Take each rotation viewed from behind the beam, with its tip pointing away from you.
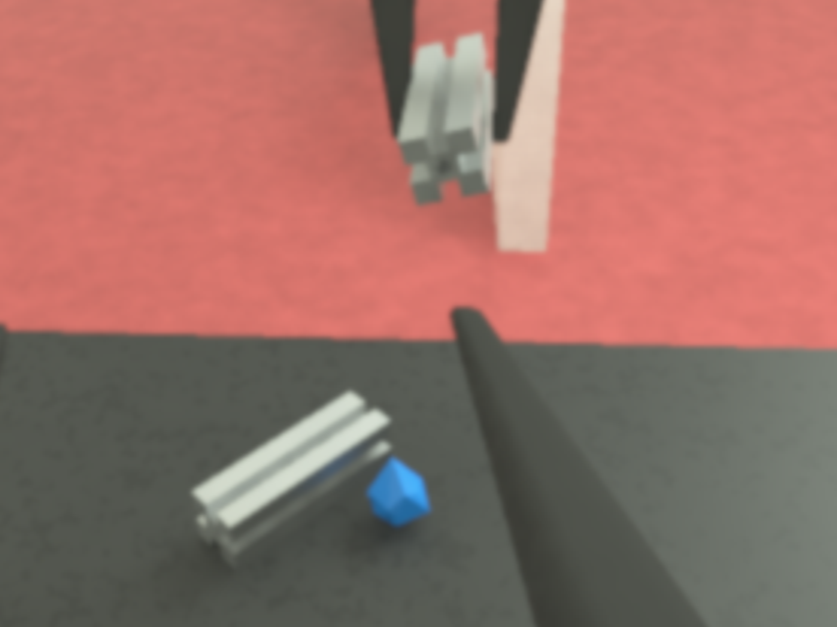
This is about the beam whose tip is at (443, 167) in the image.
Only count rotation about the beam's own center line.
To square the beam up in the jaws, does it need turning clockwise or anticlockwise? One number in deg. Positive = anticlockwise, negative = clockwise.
14.4
